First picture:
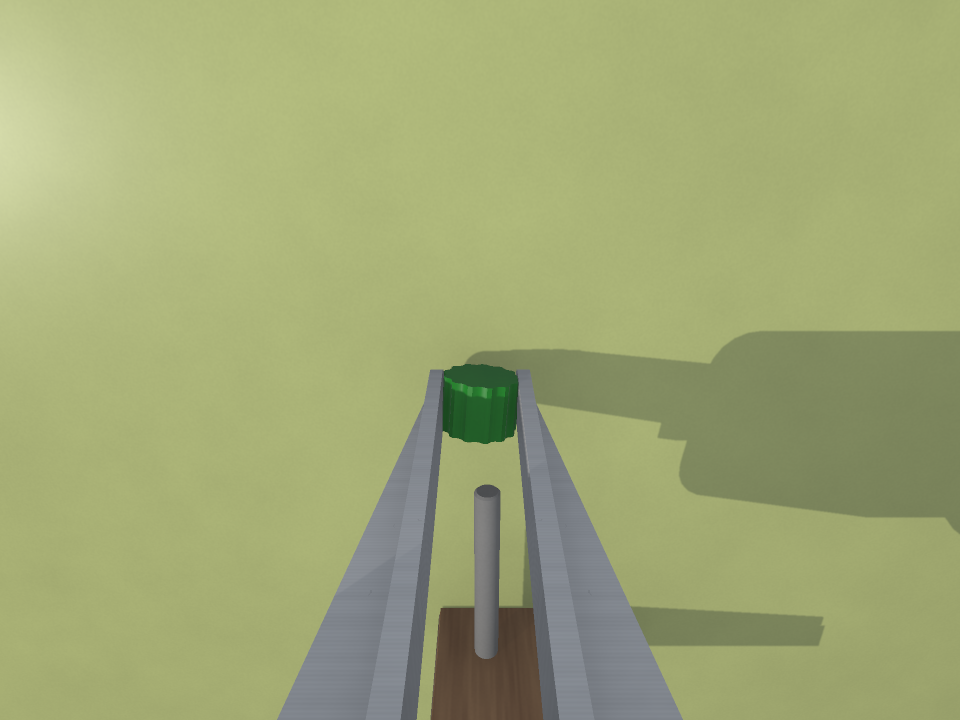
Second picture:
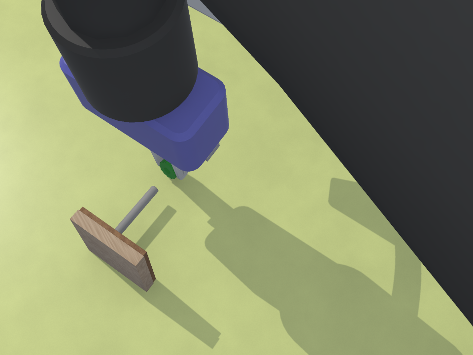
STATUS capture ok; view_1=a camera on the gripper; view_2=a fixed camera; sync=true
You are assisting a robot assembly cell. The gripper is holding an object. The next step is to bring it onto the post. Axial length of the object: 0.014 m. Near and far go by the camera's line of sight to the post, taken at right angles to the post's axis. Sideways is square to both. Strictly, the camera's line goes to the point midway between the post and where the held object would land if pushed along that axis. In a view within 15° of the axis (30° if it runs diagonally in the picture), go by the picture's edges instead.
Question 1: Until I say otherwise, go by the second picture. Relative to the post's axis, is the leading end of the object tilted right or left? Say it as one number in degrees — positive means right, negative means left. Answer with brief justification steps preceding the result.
Leading end at (167, 170)
10 mm back along its center line: (174, 163)
If it were straight, that would be at (174, 162)
The difference has a component of 1.2 px right
At about 1.14 px/mm, that's 1.2 / 1.14 = 1.1 mm
Its back end leans asin(1.1 / 10) = 6° that way, so its leading end points left
Answer: -6
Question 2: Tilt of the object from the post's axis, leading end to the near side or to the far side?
near side
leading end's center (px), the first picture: (478, 427)
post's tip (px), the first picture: (487, 490)
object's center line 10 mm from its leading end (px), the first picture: (481, 390)
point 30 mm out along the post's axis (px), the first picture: (487, 390)
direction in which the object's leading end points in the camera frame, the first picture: [-0.07, 0.96, 0.28]
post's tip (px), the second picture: (155, 188)
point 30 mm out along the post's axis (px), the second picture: (176, 163)
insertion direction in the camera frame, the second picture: [-0.57, 0.72, -0.39]
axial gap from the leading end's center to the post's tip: 19.2 mm
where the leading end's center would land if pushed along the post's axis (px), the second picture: (153, 186)
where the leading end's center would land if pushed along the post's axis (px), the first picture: (478, 490)
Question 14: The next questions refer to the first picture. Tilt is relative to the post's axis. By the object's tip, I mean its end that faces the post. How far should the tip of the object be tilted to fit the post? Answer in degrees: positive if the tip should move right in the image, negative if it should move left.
+4°
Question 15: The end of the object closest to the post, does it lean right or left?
It leans left.
